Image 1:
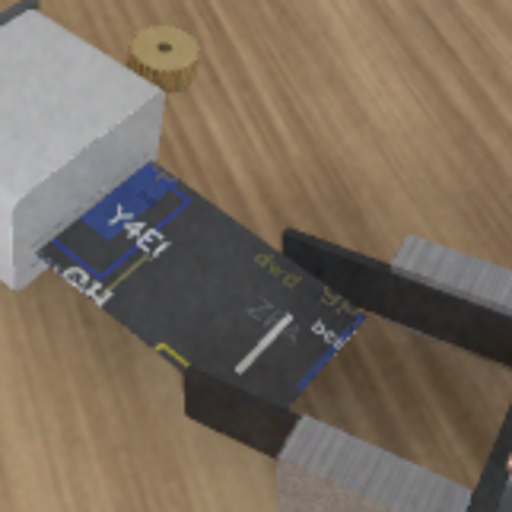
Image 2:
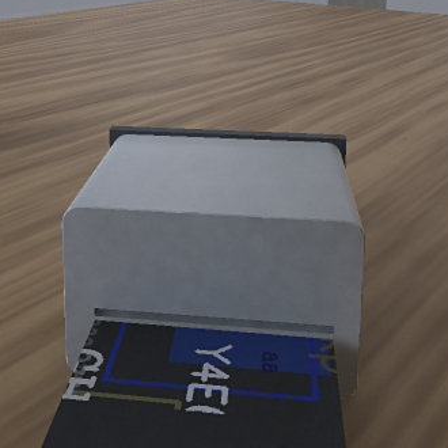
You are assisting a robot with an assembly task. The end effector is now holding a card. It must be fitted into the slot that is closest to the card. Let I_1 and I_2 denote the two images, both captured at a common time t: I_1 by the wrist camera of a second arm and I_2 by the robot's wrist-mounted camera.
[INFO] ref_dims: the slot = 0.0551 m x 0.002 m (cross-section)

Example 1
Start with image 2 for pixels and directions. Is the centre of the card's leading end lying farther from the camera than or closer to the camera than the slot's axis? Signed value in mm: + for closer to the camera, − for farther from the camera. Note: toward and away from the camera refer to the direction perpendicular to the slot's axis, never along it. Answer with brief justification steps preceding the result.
Image 2: tip at (211, 330), slot at (212, 320)
Image 1: tip at (96, 204), slot at (92, 198)
Let g be the gap along the axis, d the offset away from image 2's camera, and s the offset to the right in image 2
s ≈ 0.1 mm
In image 2 it looks 2.0 mm out along the axis: 0.52 g + 0.85 d = 2.0
In image 1 it looks 2.1 mm out along the axis: 0.91 g + 0.31 d + 0.27 s = 2.1
Solving: g = 1.9 mm, d = 1.2 mm
Answer: -1.2

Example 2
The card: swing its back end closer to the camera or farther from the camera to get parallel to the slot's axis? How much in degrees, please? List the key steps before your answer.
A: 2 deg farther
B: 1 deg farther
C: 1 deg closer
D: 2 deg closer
Tip at (211, 330)
30 mm back along its center line: (196, 426)
If it were straight, that would be at (197, 420)
The difference has a component of 6.3 px farther from the camera
At about 4.72 px/mm, that's 6.3 / 4.72 = 1.3 mm
Its back end leans asin(1.3 / 30) = 2° that way, so its tip points closer to the camera
Answer: D
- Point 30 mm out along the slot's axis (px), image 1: (165, 250)
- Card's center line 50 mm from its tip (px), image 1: (219, 298)
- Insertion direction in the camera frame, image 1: [-0.76, -0.54, 0.36]
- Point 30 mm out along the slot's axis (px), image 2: (199, 408)
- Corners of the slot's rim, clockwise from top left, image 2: (96, 308), (333, 326), (333, 334), (96, 316)
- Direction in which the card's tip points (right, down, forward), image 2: [0.15, -0.22, 0.96]
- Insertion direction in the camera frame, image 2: [0.14, -0.18, 0.97]
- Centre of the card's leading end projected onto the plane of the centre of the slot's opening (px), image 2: (211, 326)
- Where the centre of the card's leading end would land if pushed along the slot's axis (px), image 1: (91, 201)
